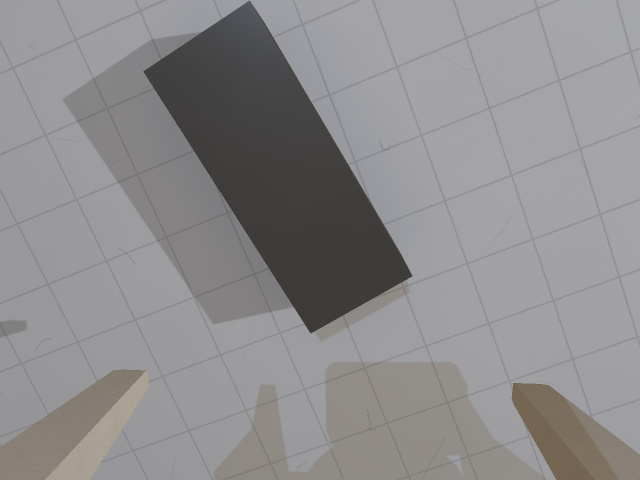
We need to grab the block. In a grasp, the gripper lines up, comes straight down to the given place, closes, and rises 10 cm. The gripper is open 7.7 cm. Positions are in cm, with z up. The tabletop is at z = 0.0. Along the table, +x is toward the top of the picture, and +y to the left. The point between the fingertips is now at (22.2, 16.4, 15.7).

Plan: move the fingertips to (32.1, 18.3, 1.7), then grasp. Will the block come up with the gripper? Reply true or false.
false

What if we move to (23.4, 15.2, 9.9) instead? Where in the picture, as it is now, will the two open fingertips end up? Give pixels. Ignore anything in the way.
(245, 260) and (494, 267)

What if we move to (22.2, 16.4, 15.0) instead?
(157, 363) and (503, 374)

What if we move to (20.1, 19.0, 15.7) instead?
(40, 466) and (387, 479)
